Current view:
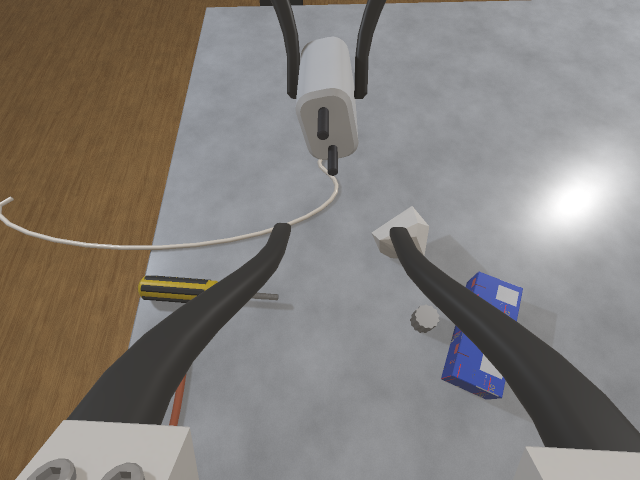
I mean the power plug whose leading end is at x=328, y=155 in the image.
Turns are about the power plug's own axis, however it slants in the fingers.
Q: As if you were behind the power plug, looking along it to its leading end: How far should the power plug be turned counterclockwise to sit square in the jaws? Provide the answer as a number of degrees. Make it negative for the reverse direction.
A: 13

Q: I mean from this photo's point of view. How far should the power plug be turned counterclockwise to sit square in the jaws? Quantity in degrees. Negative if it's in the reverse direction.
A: -13
